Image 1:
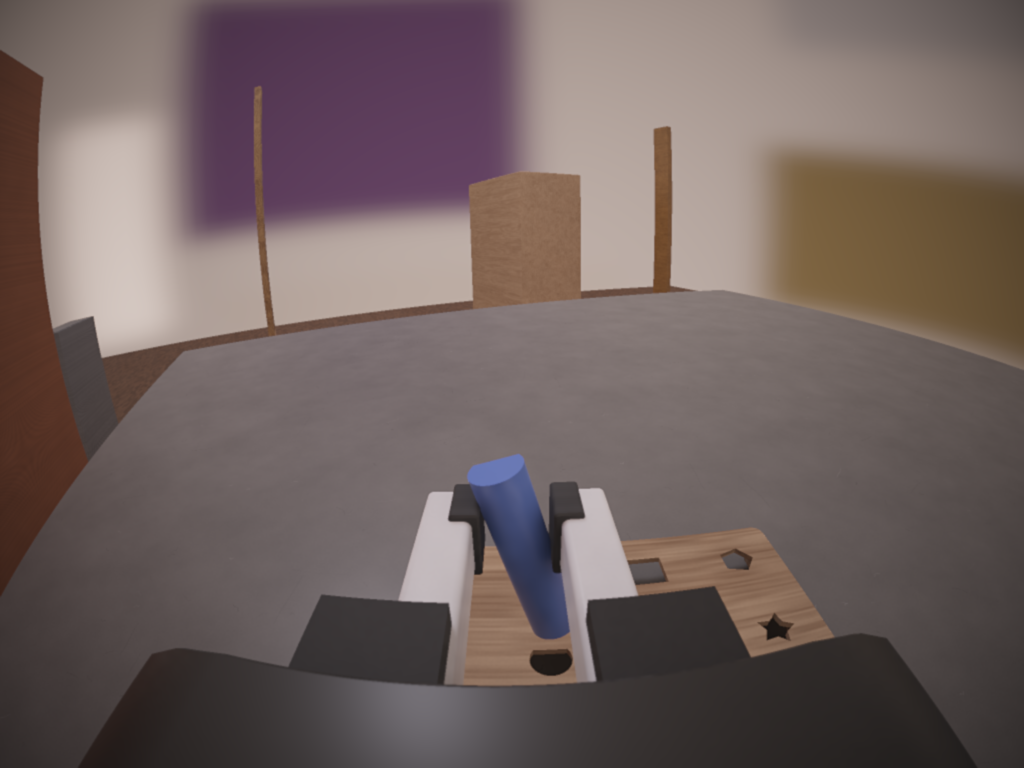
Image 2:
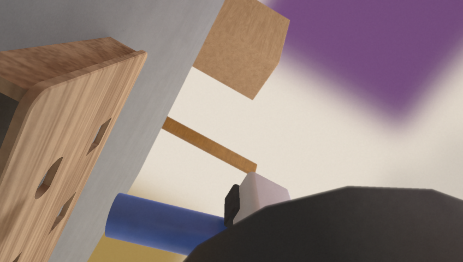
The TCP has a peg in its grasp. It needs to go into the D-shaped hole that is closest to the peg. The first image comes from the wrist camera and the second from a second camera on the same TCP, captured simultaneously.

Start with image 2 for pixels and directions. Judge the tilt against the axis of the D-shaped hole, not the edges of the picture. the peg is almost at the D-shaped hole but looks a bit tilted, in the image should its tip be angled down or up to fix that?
its tip should be angled up.
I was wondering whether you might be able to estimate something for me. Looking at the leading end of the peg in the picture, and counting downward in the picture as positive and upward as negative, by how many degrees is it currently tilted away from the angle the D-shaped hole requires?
+12°
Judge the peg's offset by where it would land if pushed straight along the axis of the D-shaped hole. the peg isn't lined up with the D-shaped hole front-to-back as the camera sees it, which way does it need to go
back, away from the camera
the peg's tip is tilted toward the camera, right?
no
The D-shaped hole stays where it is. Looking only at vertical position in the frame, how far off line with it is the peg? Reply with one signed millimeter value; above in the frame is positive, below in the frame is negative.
-1.4 mm
